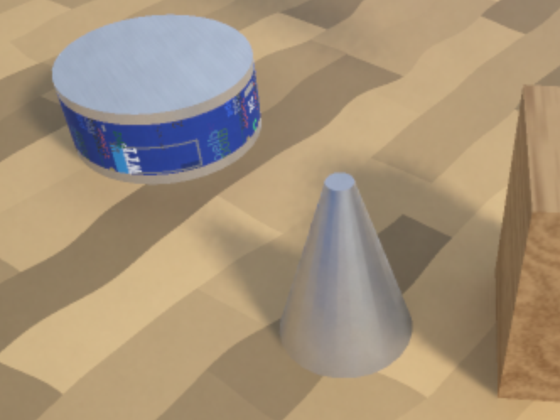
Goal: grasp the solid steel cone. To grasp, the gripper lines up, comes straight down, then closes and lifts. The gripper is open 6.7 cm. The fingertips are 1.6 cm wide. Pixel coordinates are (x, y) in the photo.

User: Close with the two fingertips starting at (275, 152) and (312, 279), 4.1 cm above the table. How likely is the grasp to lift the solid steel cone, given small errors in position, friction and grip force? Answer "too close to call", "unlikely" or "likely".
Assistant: unlikely
